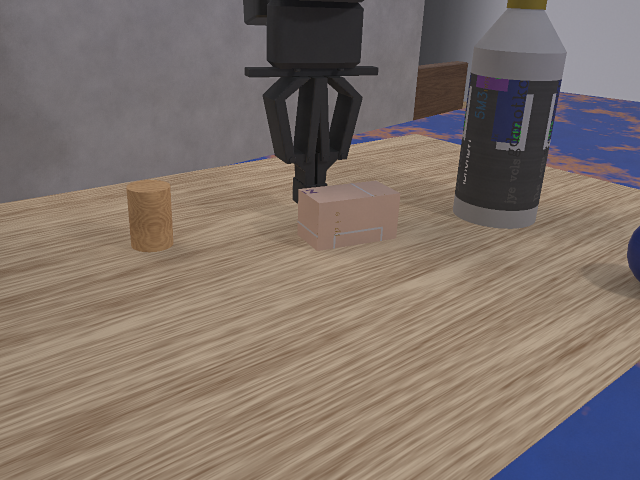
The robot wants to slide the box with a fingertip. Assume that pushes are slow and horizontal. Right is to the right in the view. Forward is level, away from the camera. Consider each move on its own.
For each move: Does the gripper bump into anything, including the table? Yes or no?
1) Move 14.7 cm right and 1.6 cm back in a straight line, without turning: Yes
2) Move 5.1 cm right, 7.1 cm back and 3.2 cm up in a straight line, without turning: Yes
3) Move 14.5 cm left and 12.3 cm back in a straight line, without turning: Yes
